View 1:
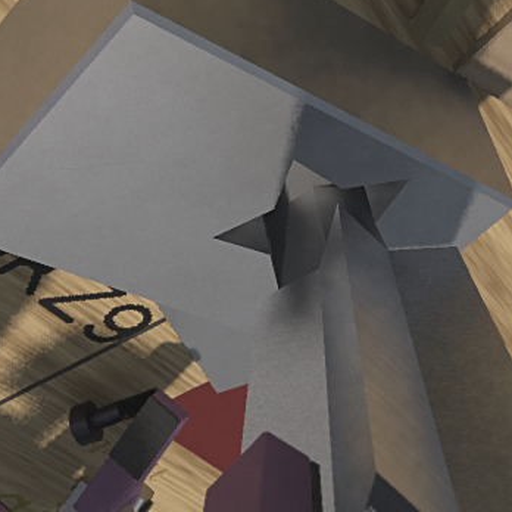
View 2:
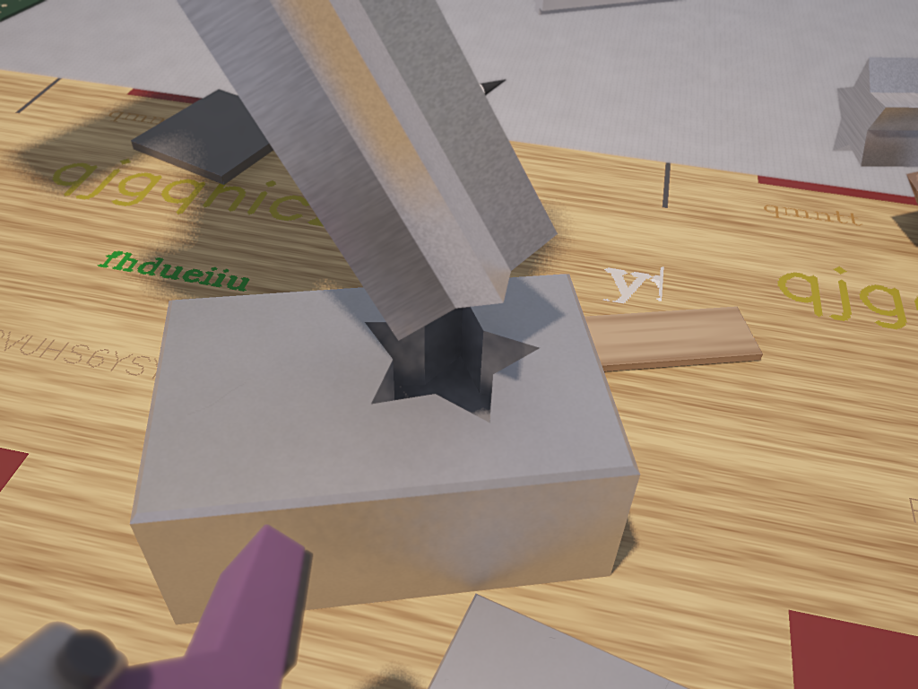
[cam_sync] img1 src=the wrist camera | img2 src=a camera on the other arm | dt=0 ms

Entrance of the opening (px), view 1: [318, 228]
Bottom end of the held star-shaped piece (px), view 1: [365, 304]
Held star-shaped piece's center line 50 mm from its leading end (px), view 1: [388, 432]
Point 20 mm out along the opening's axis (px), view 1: [338, 312]
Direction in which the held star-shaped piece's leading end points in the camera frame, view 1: [-0.05, -0.15, 0.99]
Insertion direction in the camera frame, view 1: [-0.20, -0.66, 0.72]
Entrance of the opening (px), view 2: [445, 355]
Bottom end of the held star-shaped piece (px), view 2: [469, 280]
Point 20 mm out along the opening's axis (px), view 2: [447, 284]
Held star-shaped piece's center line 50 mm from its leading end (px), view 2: [335, 51]
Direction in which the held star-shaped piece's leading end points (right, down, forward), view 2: [0.48, 0.78, 0.40]
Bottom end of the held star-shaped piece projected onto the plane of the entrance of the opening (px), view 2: [466, 344]
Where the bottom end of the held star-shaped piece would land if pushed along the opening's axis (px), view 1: [345, 228]
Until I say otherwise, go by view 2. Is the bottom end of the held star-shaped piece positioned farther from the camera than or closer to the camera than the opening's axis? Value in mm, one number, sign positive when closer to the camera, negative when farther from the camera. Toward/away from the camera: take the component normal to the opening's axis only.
-3.4
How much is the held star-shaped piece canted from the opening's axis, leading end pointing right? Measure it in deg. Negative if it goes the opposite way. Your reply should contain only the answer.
31
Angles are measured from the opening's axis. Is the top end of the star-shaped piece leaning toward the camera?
No
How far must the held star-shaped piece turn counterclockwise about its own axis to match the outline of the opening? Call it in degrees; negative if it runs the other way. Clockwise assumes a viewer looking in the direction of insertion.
1
